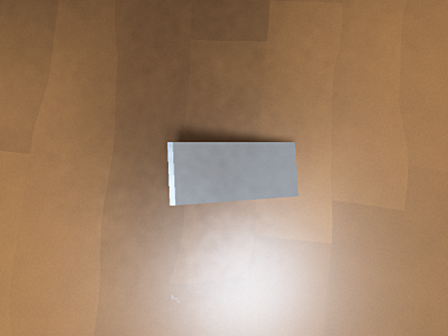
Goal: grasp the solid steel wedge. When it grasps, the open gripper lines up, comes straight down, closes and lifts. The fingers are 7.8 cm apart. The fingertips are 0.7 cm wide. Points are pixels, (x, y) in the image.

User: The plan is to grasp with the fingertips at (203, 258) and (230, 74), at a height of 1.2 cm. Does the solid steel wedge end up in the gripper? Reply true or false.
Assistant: true
